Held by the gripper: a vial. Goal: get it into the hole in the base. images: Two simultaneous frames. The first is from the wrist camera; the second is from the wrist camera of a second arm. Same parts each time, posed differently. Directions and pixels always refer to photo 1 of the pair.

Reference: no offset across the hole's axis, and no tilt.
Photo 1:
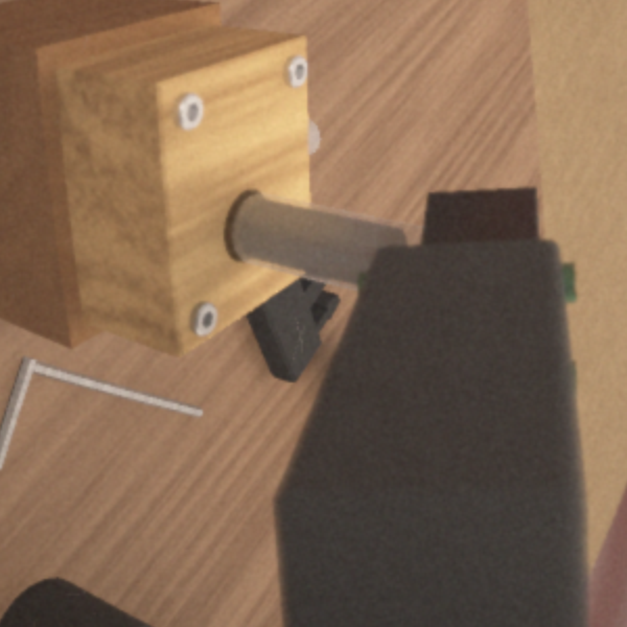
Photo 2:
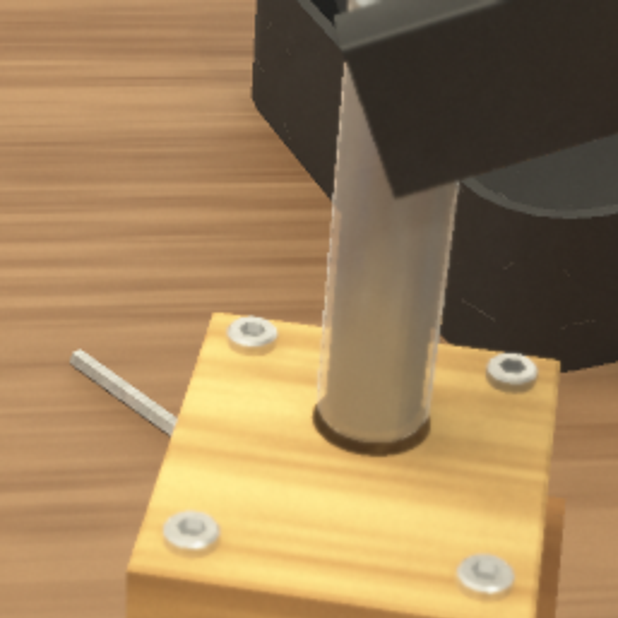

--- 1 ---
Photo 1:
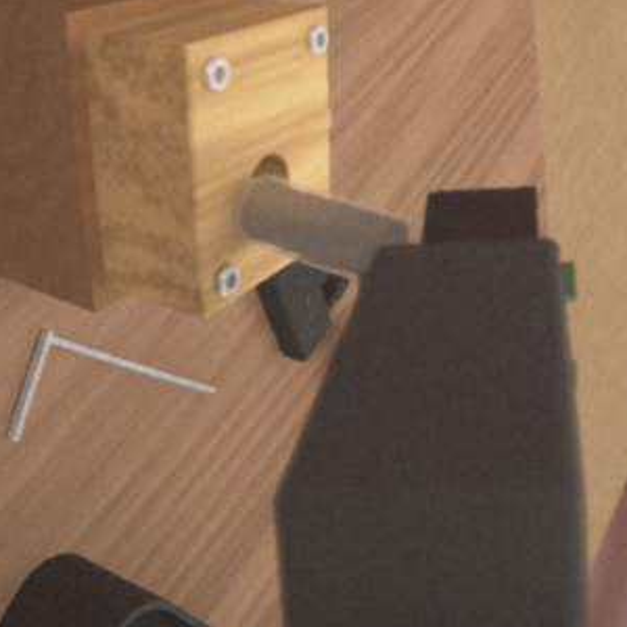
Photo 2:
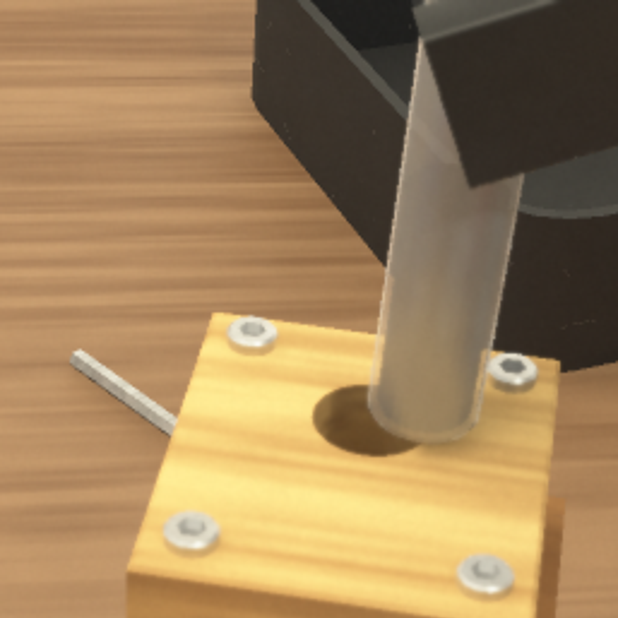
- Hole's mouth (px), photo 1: (269, 189)
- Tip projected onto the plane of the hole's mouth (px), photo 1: (251, 206)
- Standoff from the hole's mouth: 0.6 mm

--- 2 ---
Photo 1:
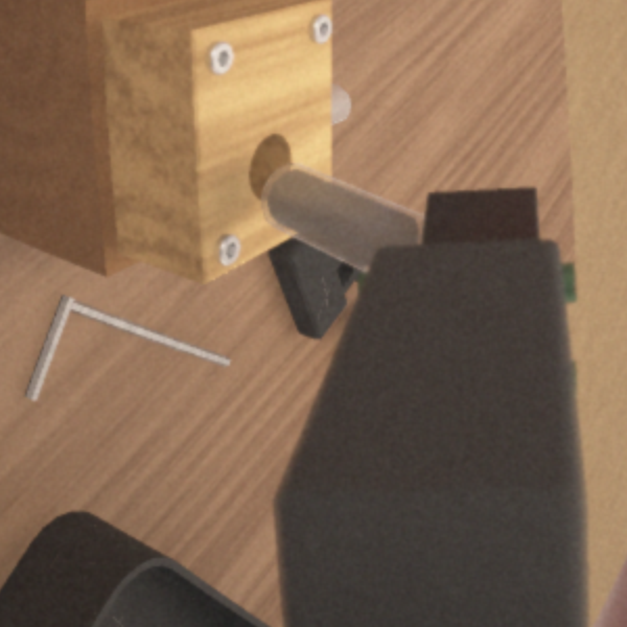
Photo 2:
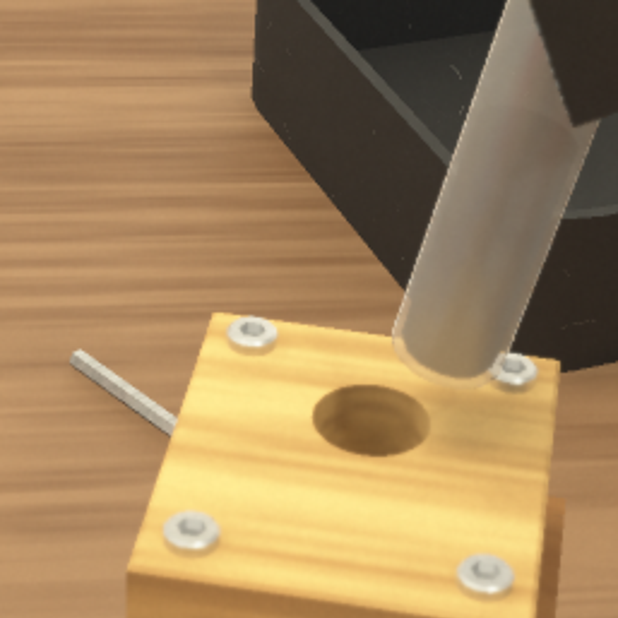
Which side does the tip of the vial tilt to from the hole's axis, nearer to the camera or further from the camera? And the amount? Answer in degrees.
8.8 degrees further
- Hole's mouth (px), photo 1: (270, 167)
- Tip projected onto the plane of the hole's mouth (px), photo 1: (247, 184)
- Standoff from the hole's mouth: 8.7 mm

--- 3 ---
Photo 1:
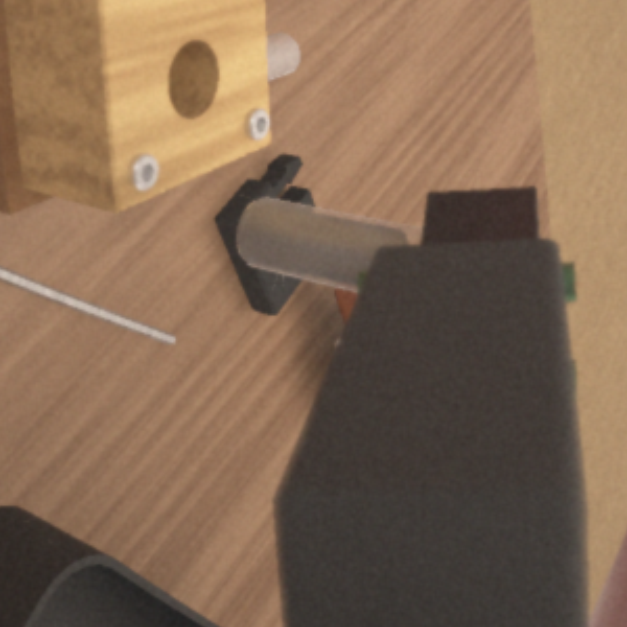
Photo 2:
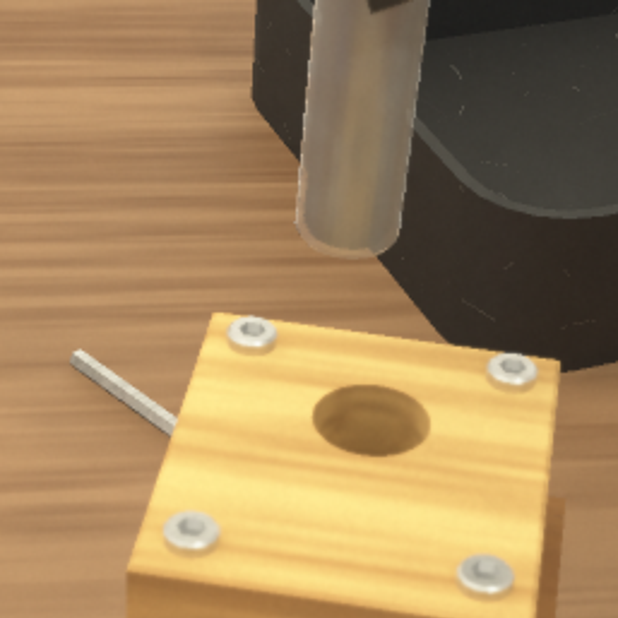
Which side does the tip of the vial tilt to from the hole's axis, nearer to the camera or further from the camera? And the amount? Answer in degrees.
1.5 degrees further
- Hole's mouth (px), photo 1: (194, 79)
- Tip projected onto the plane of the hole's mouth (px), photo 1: (230, 225)
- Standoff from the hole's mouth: 5.8 mm

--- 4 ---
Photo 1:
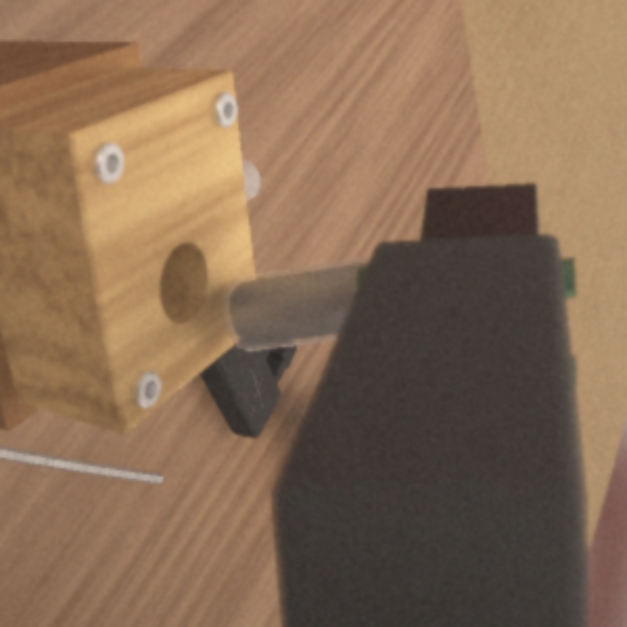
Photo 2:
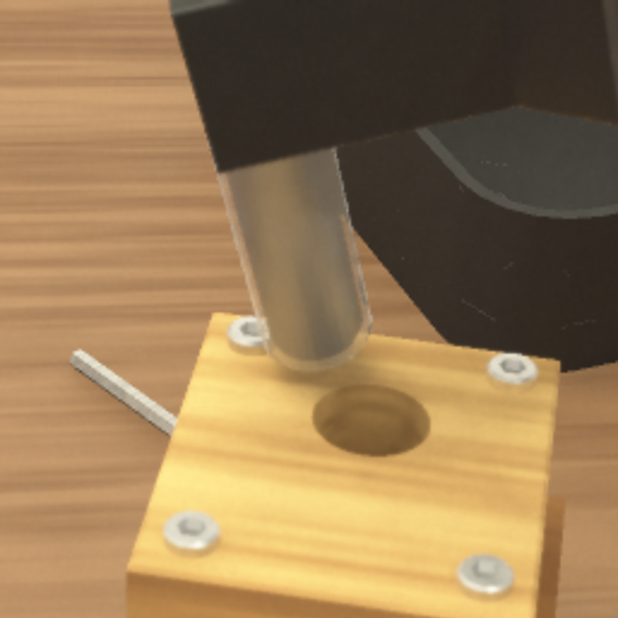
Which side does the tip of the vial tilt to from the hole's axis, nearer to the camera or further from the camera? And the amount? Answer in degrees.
5.6 degrees nearer
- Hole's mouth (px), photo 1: (184, 282)
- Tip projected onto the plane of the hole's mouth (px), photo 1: (216, 310)
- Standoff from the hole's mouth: 4.4 mm

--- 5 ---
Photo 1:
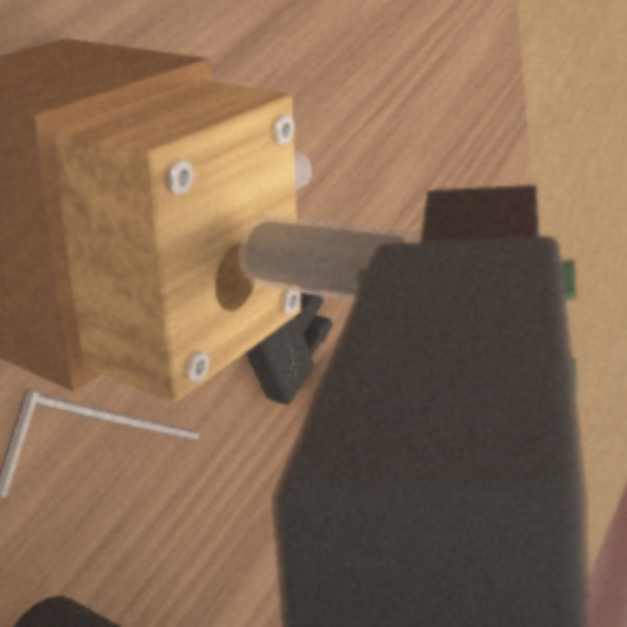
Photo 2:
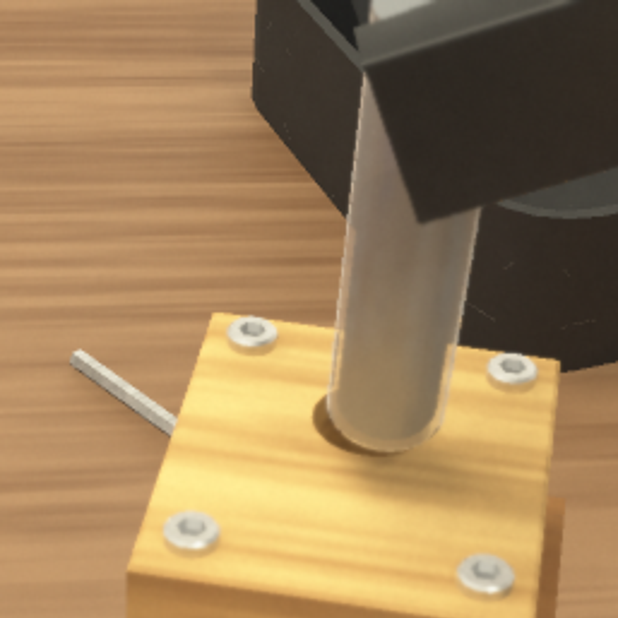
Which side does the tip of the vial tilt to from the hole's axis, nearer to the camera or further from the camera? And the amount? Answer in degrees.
4.8 degrees further
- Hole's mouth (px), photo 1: (236, 277)
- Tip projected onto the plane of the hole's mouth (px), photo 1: (228, 241)
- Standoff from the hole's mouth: 6.9 mm
